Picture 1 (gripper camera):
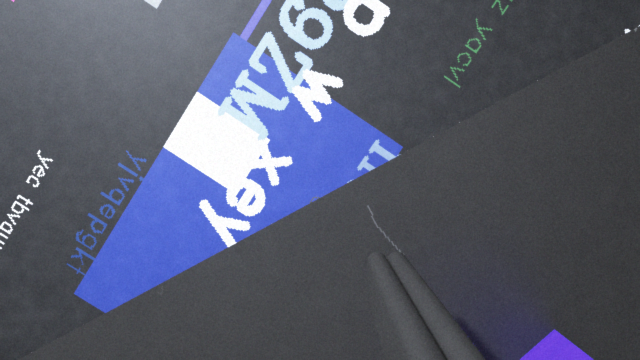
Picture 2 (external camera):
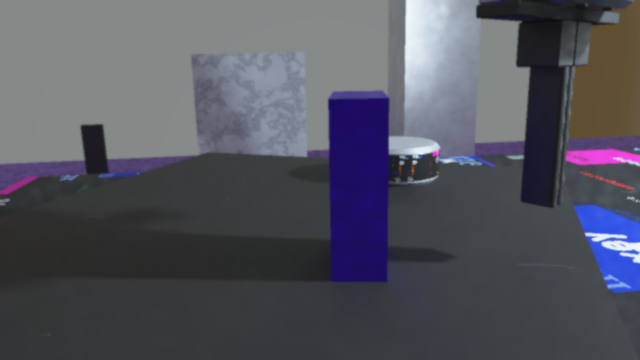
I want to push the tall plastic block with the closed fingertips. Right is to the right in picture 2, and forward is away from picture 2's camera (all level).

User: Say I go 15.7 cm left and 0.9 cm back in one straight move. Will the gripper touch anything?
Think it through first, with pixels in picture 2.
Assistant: Path of the gripper's tip: (540, 202) to (259, 212)
Height above the table: 3.3 cm to 3.3 cm
After 7.8 cm, a finger hits the tall plastic block at (384, 205).
Answer: Yes
